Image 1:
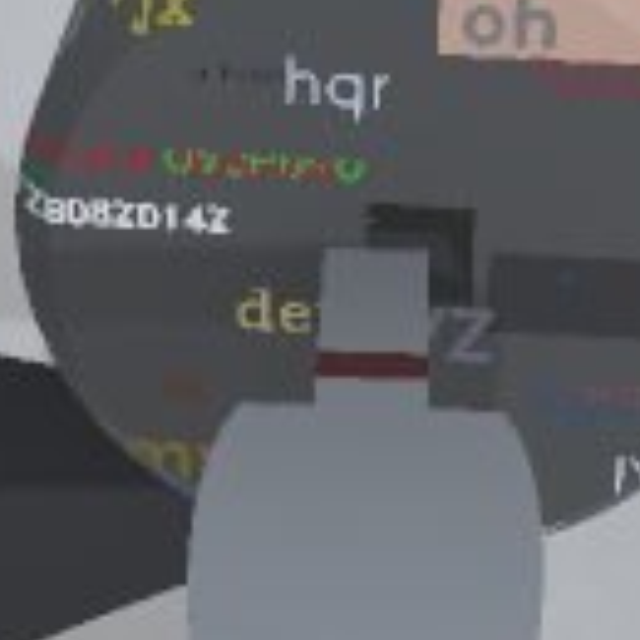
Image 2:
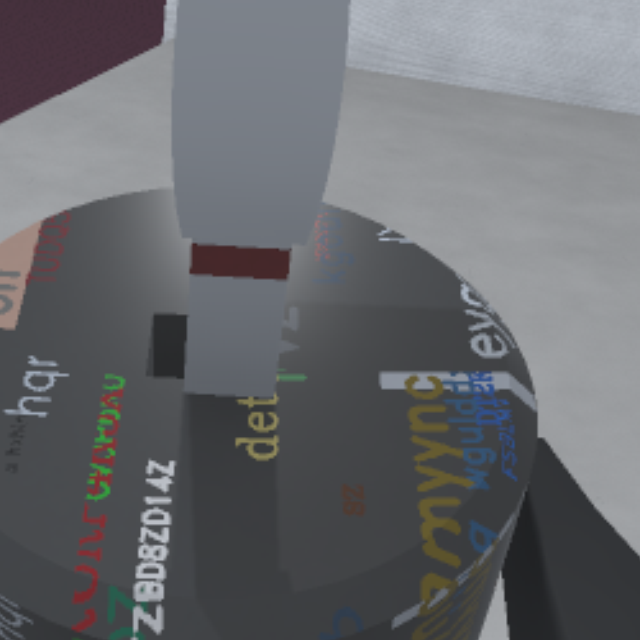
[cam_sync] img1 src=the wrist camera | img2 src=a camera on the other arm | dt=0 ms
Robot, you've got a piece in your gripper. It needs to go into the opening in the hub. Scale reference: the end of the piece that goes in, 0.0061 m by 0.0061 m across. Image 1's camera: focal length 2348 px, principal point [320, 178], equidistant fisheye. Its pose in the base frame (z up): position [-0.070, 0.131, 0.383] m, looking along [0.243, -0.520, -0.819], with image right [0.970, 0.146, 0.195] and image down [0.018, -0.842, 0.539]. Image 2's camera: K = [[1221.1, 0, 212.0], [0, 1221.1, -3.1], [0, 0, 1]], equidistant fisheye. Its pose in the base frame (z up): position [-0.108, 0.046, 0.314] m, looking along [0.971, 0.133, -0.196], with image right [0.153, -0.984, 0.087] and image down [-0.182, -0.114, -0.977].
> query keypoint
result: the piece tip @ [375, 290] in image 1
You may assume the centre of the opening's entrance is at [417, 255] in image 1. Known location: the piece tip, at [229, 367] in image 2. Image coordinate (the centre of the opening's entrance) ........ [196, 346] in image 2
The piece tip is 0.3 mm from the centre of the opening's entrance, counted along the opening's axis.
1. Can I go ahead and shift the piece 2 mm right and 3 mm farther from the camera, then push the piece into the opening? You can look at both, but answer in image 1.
No. That move goes the wrong way. Tilt the piece's back end 2 deg left, pivoting on its leading end. Move the piece 2 mm right and 3 mm closer to the camera. Then guide it straight in.
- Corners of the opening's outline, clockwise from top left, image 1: [361, 202], [477, 208], [471, 306], [358, 300]
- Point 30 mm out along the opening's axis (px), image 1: [393, 583]
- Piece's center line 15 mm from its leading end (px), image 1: [370, 447]
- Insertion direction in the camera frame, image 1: [0.07, -0.50, 0.86]
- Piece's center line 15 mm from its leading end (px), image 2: [244, 191]
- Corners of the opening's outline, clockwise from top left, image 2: [153, 313], [245, 317], [243, 381], [145, 376]
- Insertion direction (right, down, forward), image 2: [-0.02, 0.89, 0.45]
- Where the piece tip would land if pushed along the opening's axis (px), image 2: [229, 370]
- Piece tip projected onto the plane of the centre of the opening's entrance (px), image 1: [375, 287]
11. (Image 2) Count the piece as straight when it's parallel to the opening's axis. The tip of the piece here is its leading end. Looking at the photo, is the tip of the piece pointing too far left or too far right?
It's pointing too far left.
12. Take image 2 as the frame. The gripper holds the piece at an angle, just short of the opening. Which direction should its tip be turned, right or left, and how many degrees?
Right, 2 degrees
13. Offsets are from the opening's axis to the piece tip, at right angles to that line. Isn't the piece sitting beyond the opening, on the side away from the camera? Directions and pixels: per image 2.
No
